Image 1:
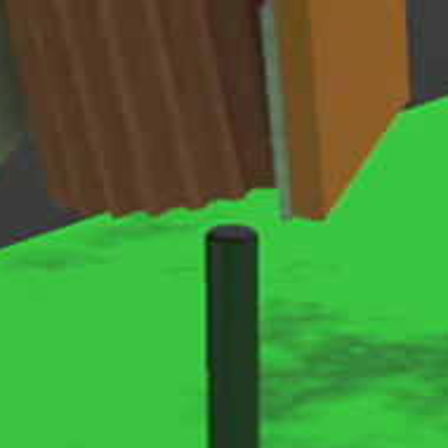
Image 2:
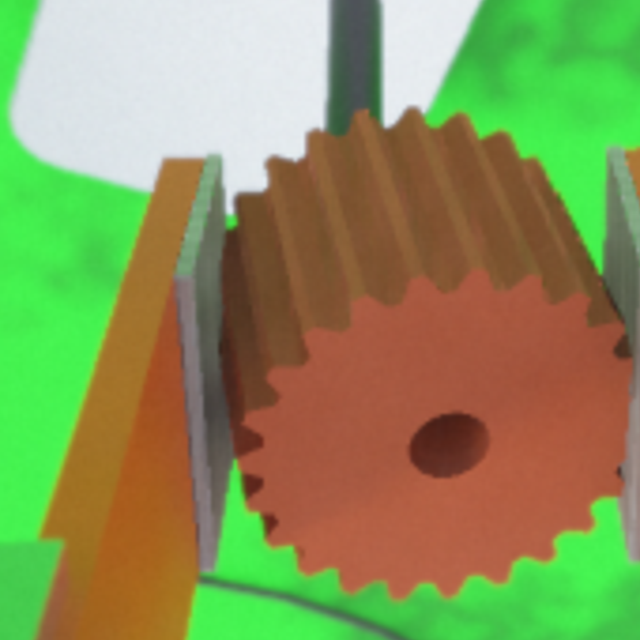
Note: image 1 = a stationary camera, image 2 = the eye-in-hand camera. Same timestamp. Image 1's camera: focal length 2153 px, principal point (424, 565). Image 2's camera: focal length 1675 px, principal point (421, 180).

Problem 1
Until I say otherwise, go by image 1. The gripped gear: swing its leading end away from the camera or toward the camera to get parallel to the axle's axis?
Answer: toward
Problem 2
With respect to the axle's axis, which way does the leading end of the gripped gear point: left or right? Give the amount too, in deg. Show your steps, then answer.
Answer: Leading end at (198, 161)
10 mm back along its center line: (175, 60)
If it were straight, that would be at (196, 58)
The difference has a component of 21.5 px left
At about 10.67 px/mm, that's 21.5 / 10.67 = 2.0 mm
Its tail end leans asin(2.0 / 10) = 12° that way, so its leading end points right
Answer: 12° right
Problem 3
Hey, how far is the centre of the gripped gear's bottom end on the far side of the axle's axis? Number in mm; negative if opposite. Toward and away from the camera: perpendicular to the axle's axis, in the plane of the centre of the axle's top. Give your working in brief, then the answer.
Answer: Image 1: leading end at (198, 161), axle at (231, 230)
Image 2: leading end at (391, 265), axle at (352, 220)
Let g be the gap along the axis, d the offset away from image 1's camera, and s the offset to the right in image 1
s ≈ -3.2 mm
In image 1 it looks 6.5 mm out along the axis: 0.96 g + 0.3 d = 6.5
In image 2 it looks 3.6 mm out along the axis: 0.64 g + 0.69 d + 0.34 s = 3.6
Solving: g = 6.5 mm, d = 0.7 mm
Answer: 0.7
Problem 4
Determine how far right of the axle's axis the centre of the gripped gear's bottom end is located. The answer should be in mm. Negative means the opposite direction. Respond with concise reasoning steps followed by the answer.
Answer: Leading end at (198, 161), axle at (231, 230)
Gap along the axis ≈ 6.6 mm
Pushed straight on, it lands at (199, 228)
Its miss has a component of 32.4 px left
Scale that way ≈ 10.28 px/mm
Offset = 32.4 / 10.28 = 3.2 mm
Answer: -3.2
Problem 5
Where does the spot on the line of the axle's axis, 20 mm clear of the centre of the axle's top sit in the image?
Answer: (230, 23)
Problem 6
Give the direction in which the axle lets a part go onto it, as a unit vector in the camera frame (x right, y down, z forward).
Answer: [-0.03, 0.90, 0.44]
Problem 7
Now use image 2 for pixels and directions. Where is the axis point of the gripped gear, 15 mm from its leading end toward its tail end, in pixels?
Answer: (428, 381)
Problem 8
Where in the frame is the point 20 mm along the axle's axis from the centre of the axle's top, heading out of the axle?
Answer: (350, 391)
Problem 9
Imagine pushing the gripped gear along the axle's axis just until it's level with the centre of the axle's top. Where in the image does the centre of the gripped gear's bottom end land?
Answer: (390, 213)
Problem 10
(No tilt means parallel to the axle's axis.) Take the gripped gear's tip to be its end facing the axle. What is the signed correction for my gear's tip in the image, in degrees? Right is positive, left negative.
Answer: 10°
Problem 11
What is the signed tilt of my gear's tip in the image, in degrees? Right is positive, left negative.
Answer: -10°
